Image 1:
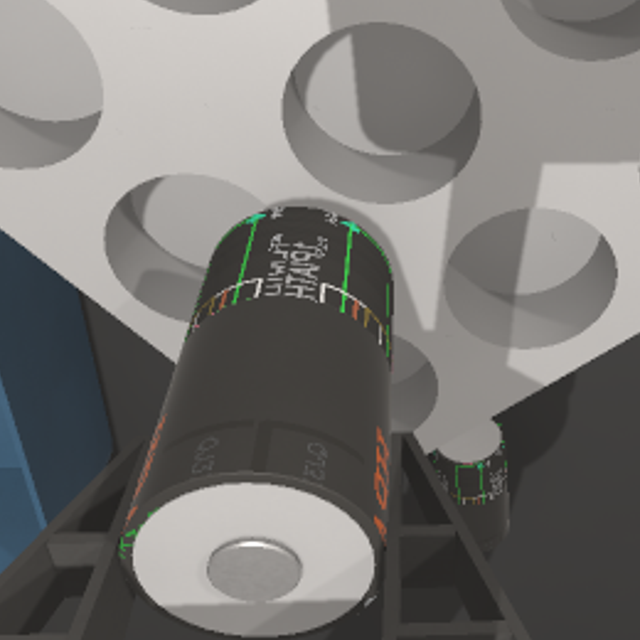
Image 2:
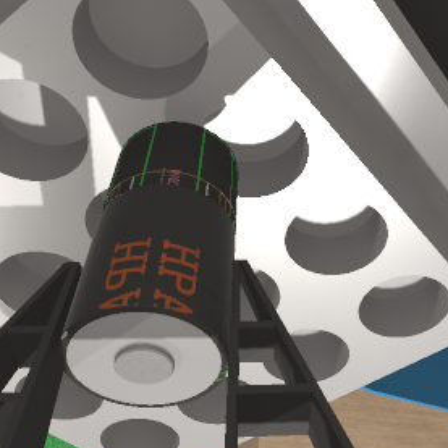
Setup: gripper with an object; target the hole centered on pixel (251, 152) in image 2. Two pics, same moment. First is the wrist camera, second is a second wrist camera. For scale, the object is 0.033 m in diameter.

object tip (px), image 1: [302, 284]
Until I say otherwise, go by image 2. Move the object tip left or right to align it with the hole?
right
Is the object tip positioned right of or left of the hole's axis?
left
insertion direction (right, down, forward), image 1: [-0.05, -0.58, 0.82]
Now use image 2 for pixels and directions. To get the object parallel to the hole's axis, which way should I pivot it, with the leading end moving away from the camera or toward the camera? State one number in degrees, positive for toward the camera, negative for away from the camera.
-1
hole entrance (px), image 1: [199, 253]
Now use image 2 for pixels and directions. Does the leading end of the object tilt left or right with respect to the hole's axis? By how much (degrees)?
right, 1°
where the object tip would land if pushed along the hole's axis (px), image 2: [182, 151]
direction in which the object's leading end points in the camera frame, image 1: [-0.06, -0.56, 0.82]
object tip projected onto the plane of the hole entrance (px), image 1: [307, 255]
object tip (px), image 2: [178, 170]
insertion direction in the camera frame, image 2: [-0.05, -0.58, 0.82]
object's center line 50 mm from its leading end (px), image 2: [153, 316]
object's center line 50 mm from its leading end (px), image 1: [266, 498]
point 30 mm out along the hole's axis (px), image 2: [251, 221]
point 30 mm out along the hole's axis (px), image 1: [162, 359]
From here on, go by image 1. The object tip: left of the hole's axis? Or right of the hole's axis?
right
